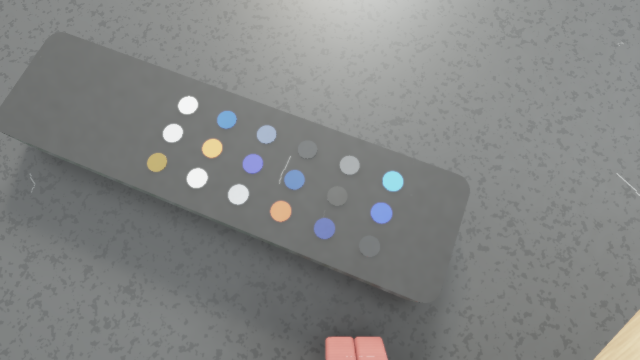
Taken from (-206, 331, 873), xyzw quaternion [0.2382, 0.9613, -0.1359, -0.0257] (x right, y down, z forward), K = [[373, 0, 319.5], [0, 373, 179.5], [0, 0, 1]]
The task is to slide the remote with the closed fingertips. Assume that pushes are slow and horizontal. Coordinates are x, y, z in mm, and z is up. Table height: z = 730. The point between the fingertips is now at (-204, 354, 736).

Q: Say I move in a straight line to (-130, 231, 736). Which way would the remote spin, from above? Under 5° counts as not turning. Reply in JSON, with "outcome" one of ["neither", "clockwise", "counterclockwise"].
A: {"outcome": "neither"}

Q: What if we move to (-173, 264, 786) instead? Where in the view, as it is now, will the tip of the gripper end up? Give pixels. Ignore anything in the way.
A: (95, 112)

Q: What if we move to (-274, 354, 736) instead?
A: (523, 254)
